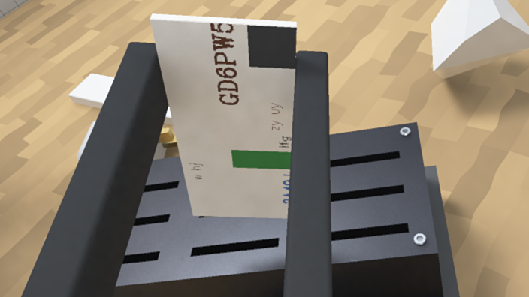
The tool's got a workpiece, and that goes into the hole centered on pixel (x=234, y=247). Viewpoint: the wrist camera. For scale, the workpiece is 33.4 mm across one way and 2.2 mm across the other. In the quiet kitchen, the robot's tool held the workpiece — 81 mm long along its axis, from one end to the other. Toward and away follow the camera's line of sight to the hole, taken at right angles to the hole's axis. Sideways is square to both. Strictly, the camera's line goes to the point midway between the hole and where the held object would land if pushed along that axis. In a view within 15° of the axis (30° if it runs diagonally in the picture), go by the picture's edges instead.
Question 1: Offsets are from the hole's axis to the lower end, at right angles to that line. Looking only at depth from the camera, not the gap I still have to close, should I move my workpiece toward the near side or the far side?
Toward the far side.

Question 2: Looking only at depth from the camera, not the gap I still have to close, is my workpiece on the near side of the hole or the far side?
It's on the near side.

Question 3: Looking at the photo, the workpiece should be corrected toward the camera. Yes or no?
No

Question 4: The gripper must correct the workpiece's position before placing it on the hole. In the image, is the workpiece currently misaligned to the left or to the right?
To the right

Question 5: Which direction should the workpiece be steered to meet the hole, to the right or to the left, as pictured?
It should be steered to the left.

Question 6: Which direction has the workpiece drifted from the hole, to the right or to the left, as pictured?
It has drifted to the right.

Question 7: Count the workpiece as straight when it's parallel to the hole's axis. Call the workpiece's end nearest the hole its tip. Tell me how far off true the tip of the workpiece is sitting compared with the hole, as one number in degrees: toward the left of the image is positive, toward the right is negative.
13.2°

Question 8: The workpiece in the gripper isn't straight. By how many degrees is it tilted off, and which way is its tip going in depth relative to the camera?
10.1°, tip away from the camera
